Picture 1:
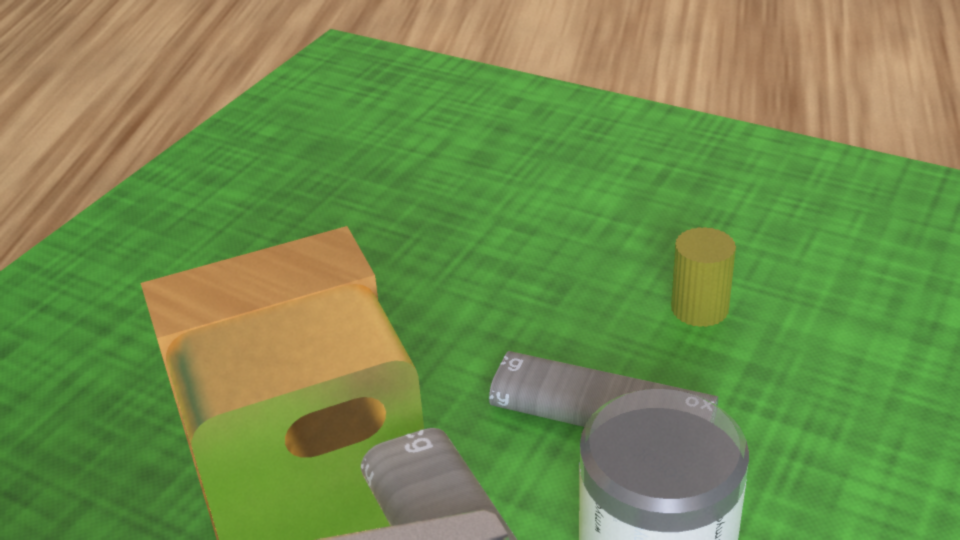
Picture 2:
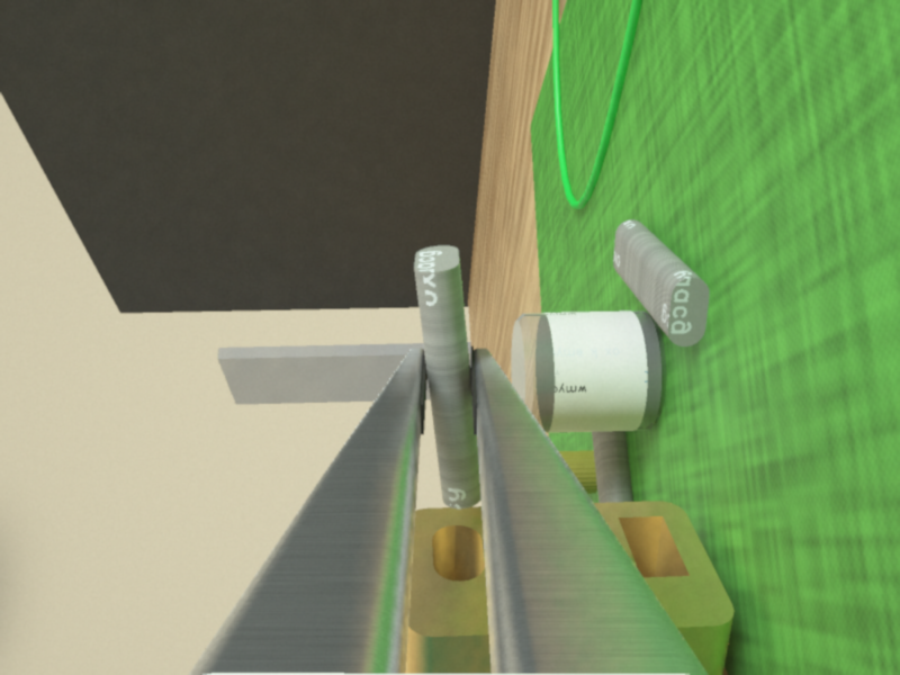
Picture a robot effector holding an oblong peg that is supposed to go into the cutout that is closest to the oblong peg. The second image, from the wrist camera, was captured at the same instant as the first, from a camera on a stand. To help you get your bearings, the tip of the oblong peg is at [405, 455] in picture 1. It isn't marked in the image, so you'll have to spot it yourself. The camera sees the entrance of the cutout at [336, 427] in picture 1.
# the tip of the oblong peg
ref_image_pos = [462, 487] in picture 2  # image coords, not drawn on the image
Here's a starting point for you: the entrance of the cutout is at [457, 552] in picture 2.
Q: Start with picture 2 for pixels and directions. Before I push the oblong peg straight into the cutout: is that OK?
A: Not yet. Tilt the oblong peg's tail end 6 degrees right, pivoting on its tip. Roll it 3 degrees counterclockwise, as seen from its tail end. Shift the oblong peg 10 mm towards the camera. Then push it straight in.
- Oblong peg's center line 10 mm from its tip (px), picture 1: [424, 486]
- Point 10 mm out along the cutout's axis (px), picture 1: [351, 462]
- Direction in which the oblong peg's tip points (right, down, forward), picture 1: [-0.41, -0.47, 0.78]
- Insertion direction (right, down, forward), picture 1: [-0.38, -0.56, 0.74]
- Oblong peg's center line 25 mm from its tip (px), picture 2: [452, 396]
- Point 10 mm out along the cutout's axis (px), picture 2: [458, 517]
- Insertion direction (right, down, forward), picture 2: [0.00, 0.91, 0.42]
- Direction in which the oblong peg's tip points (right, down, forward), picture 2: [0.10, 0.92, 0.39]
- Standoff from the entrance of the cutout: 11 mm
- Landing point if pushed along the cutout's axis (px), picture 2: [461, 525]
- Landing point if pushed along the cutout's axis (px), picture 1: [386, 417]
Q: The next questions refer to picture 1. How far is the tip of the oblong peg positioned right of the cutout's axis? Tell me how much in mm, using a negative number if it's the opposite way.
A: 10
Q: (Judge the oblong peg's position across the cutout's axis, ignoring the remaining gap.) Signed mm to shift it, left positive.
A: 10 mm
